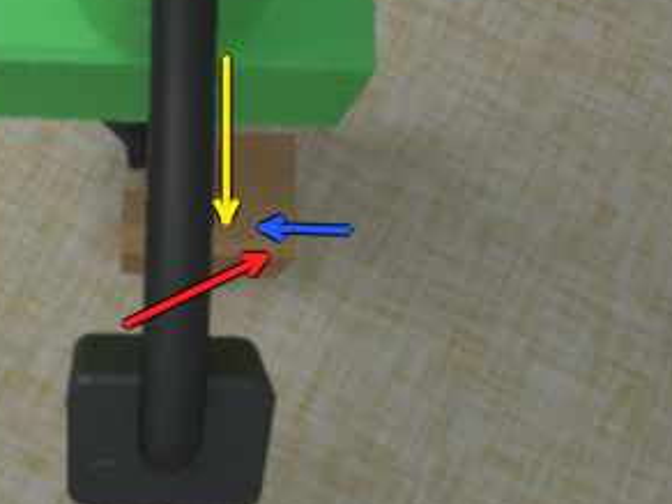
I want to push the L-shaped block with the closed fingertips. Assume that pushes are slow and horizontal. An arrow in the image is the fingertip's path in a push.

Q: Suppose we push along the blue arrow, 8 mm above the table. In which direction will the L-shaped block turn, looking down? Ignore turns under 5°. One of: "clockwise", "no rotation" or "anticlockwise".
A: no rotation
